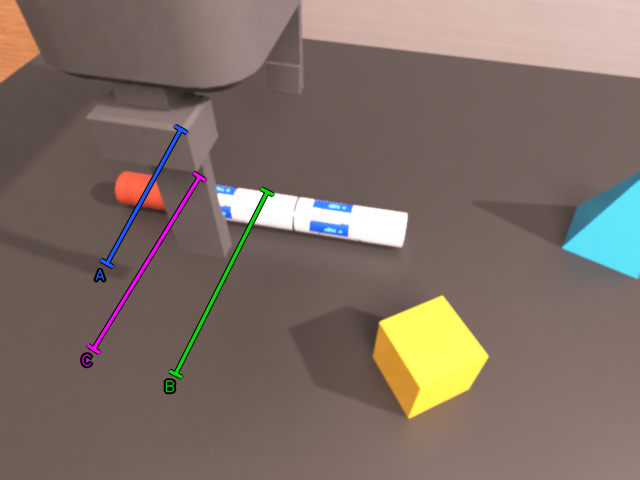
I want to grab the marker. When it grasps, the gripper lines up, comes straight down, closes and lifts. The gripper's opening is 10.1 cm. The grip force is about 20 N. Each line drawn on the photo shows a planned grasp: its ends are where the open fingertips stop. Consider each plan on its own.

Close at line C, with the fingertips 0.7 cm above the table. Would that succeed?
Yes

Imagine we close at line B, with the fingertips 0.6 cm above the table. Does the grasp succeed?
Yes.
